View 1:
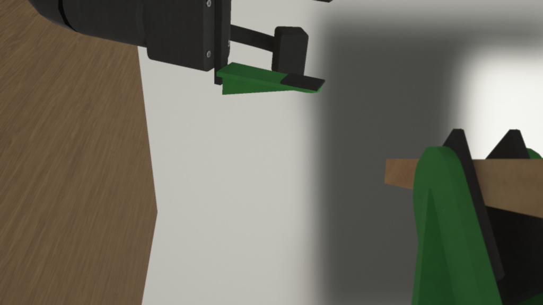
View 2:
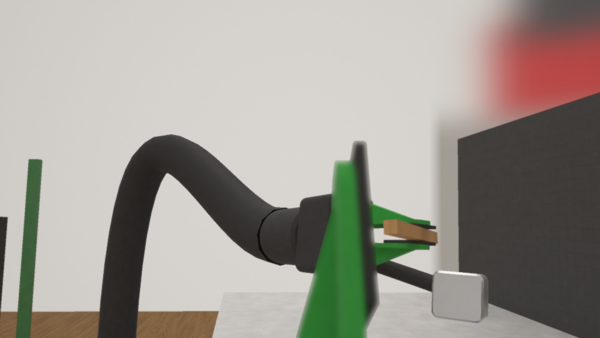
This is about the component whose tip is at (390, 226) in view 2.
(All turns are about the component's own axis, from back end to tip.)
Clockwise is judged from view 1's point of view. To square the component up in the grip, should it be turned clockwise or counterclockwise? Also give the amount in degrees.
5 degrees counterclockwise
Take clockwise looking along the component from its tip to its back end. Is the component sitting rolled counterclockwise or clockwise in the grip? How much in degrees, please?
5 degrees counterclockwise
